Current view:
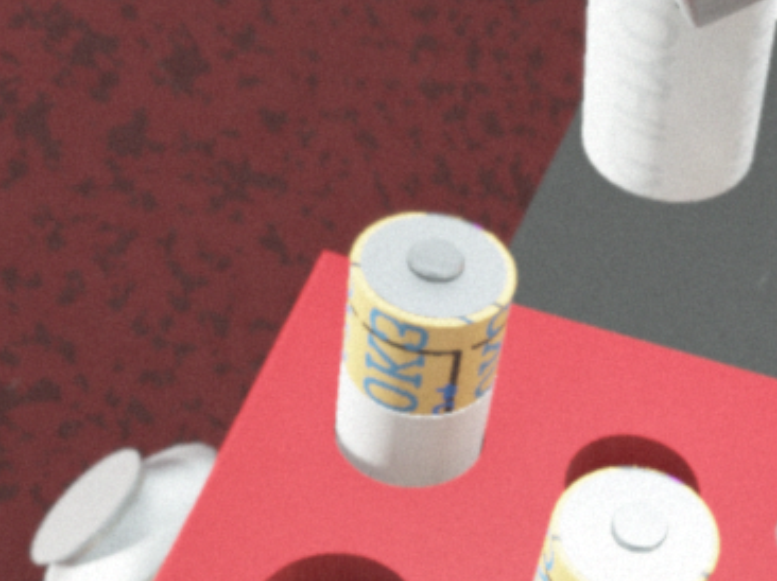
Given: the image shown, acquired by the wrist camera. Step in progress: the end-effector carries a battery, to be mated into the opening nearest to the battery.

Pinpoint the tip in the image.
(669, 144)

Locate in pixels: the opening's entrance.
(633, 487)

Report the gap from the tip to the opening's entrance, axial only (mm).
45.8

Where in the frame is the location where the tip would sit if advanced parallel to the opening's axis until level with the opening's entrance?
(578, 455)

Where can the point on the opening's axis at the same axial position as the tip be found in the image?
(738, 185)

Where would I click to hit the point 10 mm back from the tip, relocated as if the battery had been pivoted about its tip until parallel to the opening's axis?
(695, 54)

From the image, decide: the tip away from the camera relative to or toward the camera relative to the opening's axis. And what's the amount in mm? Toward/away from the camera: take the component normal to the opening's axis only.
2.2 mm away

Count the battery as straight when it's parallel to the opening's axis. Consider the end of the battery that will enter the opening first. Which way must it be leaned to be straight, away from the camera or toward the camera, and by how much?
Toward the camera, 5°

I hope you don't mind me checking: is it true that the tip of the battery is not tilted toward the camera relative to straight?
Yes

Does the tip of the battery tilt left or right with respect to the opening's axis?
right

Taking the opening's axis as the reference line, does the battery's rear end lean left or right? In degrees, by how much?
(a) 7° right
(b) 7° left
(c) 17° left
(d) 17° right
b
